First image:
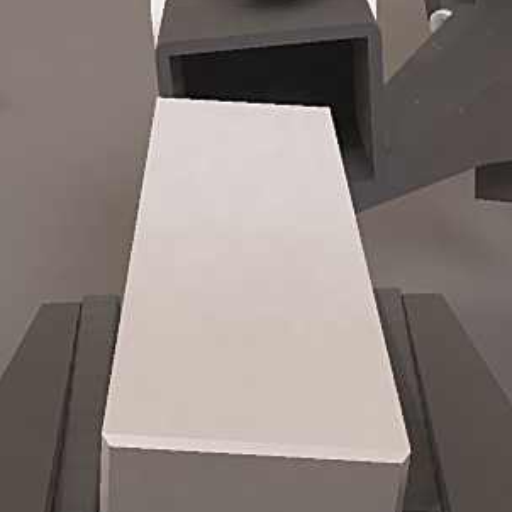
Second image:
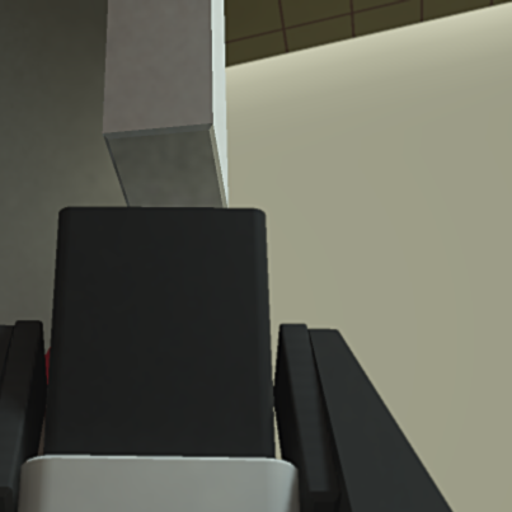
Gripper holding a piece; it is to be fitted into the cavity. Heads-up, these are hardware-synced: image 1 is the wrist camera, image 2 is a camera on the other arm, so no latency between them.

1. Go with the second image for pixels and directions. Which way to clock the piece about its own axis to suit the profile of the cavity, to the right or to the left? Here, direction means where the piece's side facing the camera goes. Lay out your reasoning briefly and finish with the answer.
Across its tip, its midline runs from [121, 181] to [217, 173]
Matched to the cavity, that would run from [121, 177] to [217, 178]
So it's rolled about 9° to the left
Answer: right

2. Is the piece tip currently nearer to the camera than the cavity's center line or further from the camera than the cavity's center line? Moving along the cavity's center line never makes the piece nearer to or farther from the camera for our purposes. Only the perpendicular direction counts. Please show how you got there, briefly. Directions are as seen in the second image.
The second image: tip at [169, 177], cavity at [161, 272]
The first image: tip at [238, 158], cavity at [273, 119]
Let g be the gap along the axis, d the offset away from the second image's camera, and s the offset to the right in the second image
s ≈ 0.6 mm
In the second image it looks 9.2 mm out along the axis: 0.87 g - 0.49 d = 9.2
In the first image it looks -3.3 mm across the axis (right is positive): -1.0 d + 0.03 s = -3.3
Solving: g = 12.4 mm, d = 3.3 mm
Answer: further

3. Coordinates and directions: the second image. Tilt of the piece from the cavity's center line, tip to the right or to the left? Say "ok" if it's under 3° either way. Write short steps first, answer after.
Tip at [169, 177]
20 mm back along its center line: [170, 20]
If it were straight, that would be at [170, 20]
The difference has a component of 0.0 px to the right
At about 9.42 px/mm, that's 0.0 / 9.42 = 0.0 mm
Its back end leans asin(0.0 / 20) = 0° that way
Answer: ok

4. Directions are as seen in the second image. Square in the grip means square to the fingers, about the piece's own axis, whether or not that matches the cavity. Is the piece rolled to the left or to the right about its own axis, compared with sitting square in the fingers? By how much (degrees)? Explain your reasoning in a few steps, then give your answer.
Across its tip, its midline runs from [121, 181] to [217, 173]
Square in the fingers, that would run from [121, 179] to [217, 176]
So it's rolled about 5° to the left
Answer: left, 5°

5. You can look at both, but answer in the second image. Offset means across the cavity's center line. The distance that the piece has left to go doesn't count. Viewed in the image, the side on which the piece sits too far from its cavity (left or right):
Right
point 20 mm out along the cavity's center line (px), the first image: [281, 192]
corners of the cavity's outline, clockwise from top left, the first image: [168, 55], [367, 36], [374, 180], [184, 197]
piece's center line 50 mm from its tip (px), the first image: [246, 464]
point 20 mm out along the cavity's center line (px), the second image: [163, 93]
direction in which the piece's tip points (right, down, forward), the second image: [-0.02, 0.90, -0.43]
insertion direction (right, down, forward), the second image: [-0.02, 0.90, -0.43]
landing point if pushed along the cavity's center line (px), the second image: [168, 289]
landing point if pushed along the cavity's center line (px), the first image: [237, 116]
